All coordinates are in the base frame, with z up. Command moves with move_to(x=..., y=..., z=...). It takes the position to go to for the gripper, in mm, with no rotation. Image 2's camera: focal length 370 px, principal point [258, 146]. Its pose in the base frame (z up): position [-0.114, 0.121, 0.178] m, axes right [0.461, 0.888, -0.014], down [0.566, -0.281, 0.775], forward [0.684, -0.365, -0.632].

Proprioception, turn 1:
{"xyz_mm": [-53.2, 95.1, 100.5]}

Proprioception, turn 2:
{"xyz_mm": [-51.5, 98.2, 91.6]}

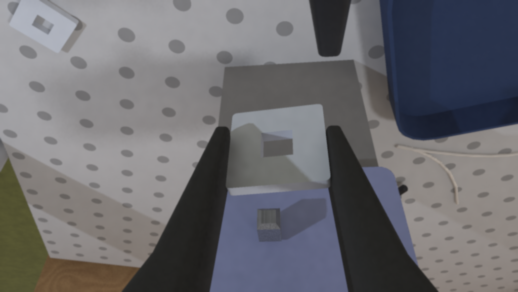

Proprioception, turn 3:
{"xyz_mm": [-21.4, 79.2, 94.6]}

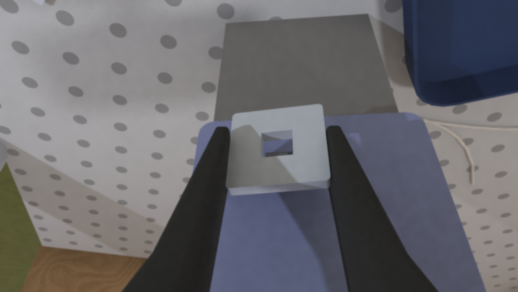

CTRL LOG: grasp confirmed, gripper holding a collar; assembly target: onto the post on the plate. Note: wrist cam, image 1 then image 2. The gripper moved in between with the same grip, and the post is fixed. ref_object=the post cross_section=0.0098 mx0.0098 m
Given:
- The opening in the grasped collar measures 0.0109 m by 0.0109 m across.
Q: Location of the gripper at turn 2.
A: [-51.5, 98.2, 91.6]
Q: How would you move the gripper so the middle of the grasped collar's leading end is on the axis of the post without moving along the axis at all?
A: move_to(x=-21.4, y=79.2, z=96.5)
